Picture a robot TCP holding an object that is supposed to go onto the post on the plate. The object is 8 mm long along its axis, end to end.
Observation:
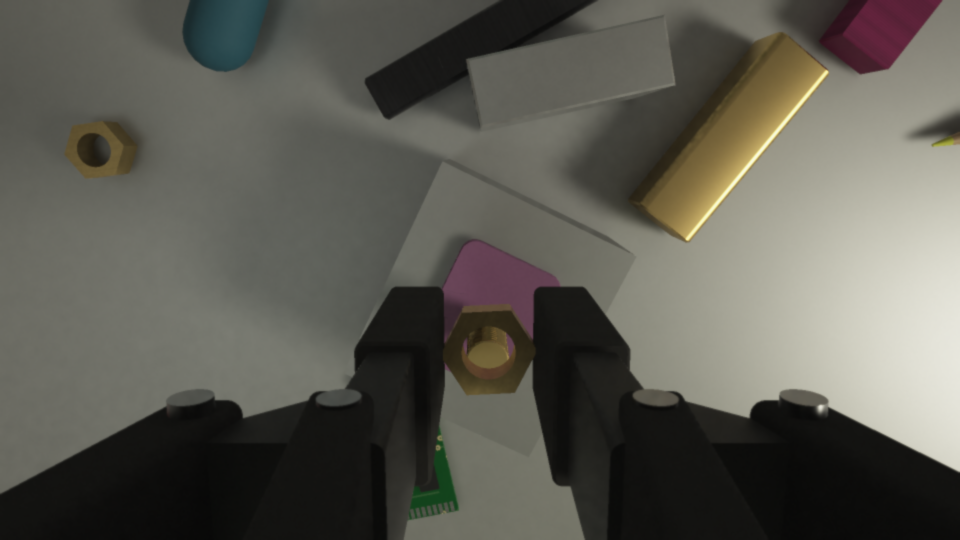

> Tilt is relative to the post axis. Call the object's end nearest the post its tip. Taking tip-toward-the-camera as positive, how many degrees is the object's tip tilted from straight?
-5.0 degrees
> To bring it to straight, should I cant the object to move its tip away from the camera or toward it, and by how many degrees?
Tip toward the camera, 5.0°
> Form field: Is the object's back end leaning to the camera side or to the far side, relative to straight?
The back end leans 5.0° to the camera side.
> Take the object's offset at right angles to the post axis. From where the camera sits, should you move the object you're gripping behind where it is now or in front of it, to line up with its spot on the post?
Behind
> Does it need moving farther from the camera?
Yes.
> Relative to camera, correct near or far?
Far
